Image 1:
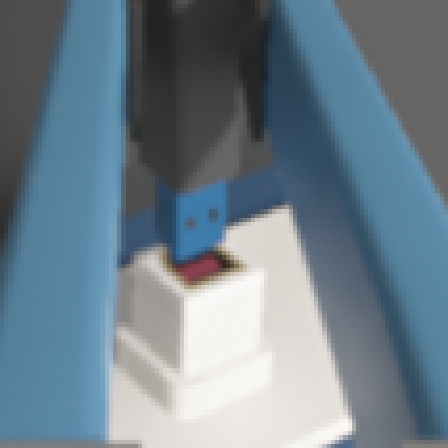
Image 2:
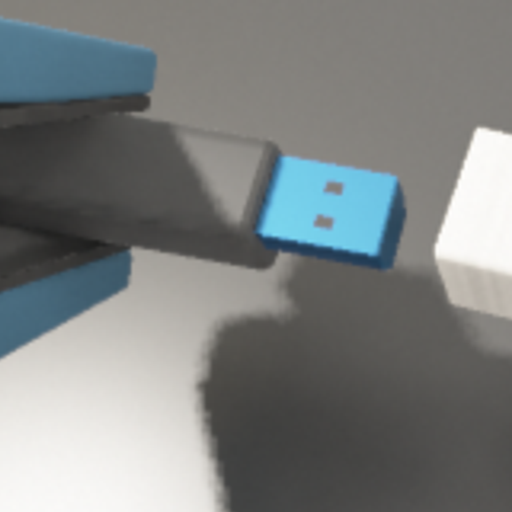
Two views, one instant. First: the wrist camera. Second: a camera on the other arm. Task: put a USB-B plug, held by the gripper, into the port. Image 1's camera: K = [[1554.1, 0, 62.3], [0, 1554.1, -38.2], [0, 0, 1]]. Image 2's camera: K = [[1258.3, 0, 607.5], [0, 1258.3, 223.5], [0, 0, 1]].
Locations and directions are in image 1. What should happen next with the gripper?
Swing the USB-B plug's rear end 4° farther from the camera, pivoting on its tip. Twist it 4° counterclockwise, as seen from its rear end. Shift the USB-B plug 1.8 mm right and 3.3 mm farther from the camera. Then slide it straight in.
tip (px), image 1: (186, 239)
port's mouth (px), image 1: (198, 262)
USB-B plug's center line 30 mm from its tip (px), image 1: (187, 50)
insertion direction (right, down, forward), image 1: [-0.01, 0.92, 0.39]
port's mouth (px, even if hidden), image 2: (465, 218)
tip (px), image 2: (394, 229)
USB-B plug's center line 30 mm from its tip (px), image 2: (94, 175)
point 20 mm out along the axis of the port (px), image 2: (273, 173)
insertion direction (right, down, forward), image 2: [0.97, 0.22, -0.12]
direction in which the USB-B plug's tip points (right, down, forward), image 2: [0.98, 0.18, -0.06]
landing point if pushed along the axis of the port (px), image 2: (452, 243)
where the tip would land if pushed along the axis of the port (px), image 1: (185, 274)
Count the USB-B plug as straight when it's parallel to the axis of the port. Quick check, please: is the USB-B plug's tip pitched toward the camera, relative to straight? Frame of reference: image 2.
No
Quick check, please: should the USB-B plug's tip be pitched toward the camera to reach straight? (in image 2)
Yes
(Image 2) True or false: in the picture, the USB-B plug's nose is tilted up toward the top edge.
True
